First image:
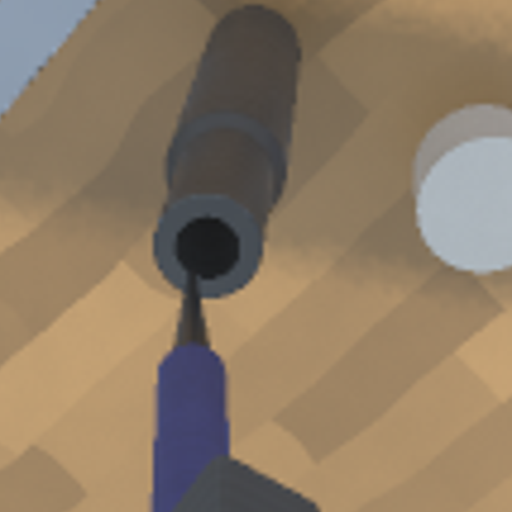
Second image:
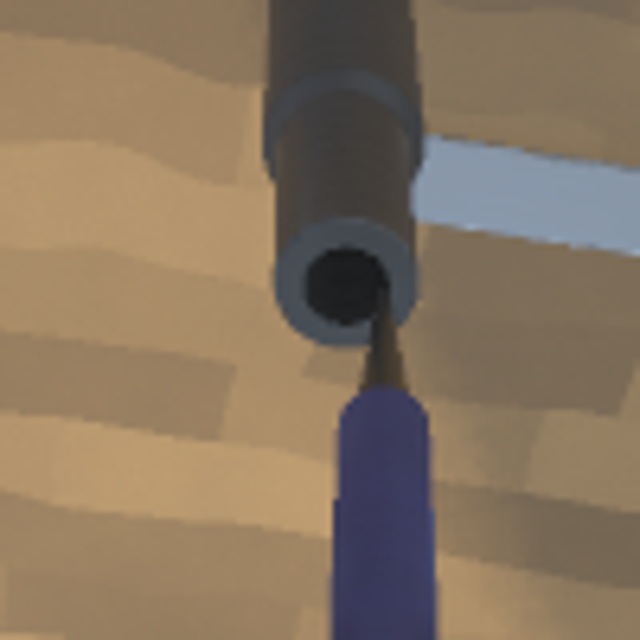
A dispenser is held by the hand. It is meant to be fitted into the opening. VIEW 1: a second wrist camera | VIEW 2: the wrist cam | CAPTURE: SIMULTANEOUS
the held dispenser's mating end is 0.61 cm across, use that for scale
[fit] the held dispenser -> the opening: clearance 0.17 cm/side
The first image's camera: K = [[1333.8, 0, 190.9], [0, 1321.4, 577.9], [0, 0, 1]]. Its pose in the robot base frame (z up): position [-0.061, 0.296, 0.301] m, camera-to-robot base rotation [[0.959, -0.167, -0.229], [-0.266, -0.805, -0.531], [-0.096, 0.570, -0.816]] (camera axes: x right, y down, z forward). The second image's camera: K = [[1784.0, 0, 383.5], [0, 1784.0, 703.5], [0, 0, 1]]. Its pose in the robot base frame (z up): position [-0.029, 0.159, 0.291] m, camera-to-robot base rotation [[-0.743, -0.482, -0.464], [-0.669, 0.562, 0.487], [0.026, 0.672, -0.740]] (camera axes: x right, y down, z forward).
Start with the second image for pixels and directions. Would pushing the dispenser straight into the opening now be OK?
Not yet. Tilt the dispenser's back end 6° farther from the camera, pivoting on its tip. Shift the dispenser 4 mm left. Then guide it straight in.

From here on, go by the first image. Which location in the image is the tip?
(191, 273)

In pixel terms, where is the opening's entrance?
(207, 248)

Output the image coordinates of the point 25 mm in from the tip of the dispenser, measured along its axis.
(191, 351)

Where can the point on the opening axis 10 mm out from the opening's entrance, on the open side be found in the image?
(201, 274)

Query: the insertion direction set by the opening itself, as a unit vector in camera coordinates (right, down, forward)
[0.10, -0.57, 0.82]

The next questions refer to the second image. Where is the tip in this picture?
(383, 292)

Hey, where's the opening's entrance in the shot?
(346, 286)

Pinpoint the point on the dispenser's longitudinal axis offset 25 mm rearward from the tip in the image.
(383, 397)

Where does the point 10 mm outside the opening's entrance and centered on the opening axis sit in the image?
(347, 334)

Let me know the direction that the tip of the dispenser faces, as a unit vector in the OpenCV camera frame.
[0.00, -0.60, 0.80]

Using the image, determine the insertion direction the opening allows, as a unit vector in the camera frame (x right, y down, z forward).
[-0.03, -0.67, 0.74]

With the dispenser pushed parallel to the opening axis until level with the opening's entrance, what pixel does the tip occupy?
(383, 286)

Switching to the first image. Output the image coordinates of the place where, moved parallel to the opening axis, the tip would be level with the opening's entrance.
(192, 270)
